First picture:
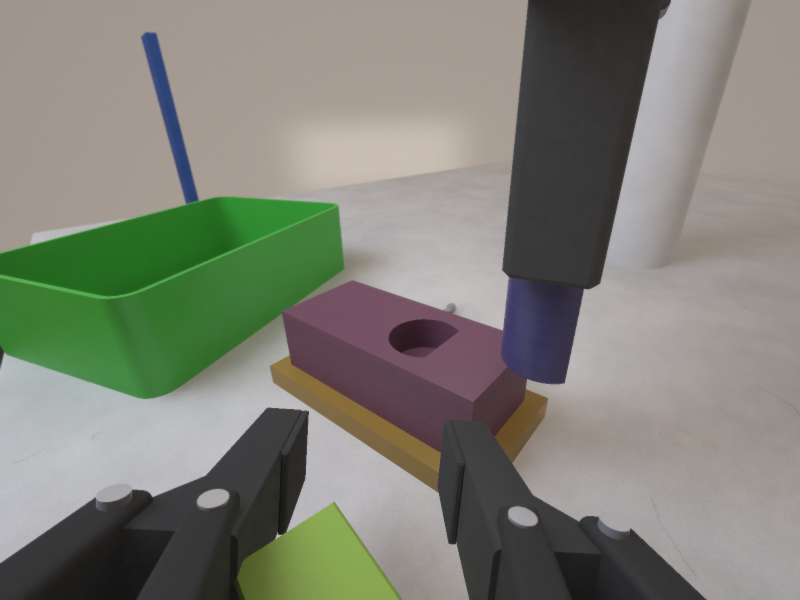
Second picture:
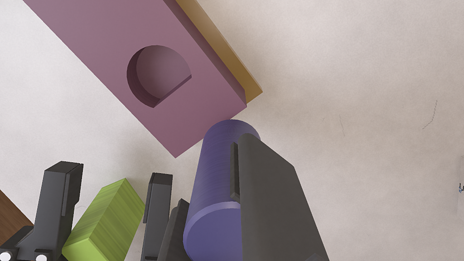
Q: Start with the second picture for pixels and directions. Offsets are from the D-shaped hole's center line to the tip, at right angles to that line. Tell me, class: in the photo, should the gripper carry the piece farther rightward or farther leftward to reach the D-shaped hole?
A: It should carry it farther leftward.
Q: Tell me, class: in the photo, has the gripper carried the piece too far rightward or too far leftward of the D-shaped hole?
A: It has carried it too far rightward.
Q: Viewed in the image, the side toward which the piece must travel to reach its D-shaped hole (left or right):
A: Left
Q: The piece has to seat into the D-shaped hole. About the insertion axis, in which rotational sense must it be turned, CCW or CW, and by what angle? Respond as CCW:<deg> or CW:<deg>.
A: CW:13
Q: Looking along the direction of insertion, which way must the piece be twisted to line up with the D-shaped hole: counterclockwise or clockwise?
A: clockwise
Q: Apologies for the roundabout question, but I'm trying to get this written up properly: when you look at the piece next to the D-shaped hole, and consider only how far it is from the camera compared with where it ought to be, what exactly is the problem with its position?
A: It's too far from the camera
